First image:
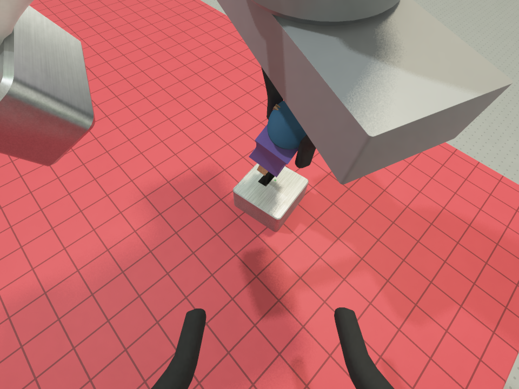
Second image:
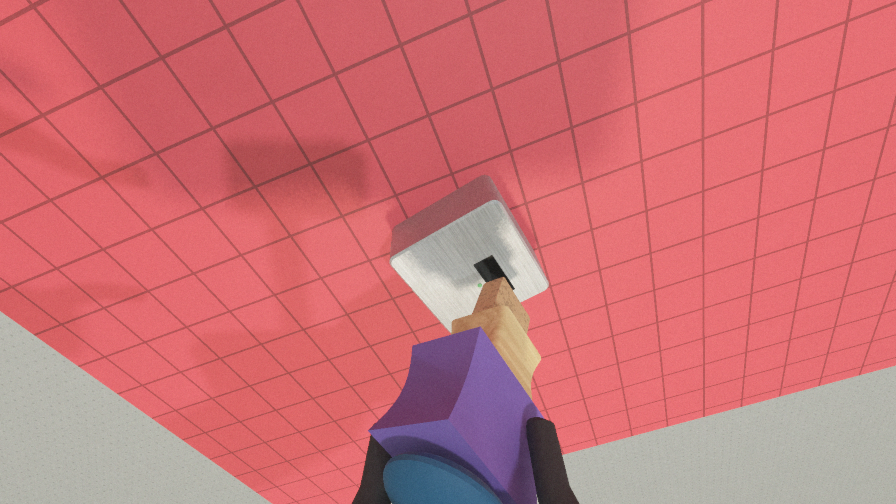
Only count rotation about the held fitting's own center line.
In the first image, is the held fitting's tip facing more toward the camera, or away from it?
Away
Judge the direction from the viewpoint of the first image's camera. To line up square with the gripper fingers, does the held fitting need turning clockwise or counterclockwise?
Clockwise
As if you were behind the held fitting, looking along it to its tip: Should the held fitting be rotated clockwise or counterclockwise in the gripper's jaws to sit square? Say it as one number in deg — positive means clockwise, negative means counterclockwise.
32
